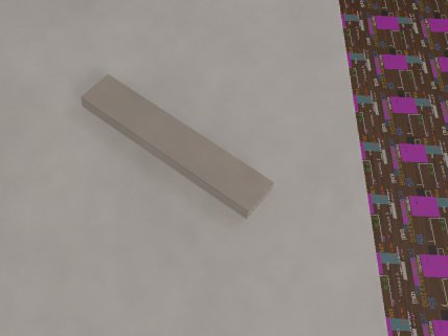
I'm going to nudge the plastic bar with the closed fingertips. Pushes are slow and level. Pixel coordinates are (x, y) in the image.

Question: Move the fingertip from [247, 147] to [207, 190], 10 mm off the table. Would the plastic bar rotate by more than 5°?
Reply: Yes
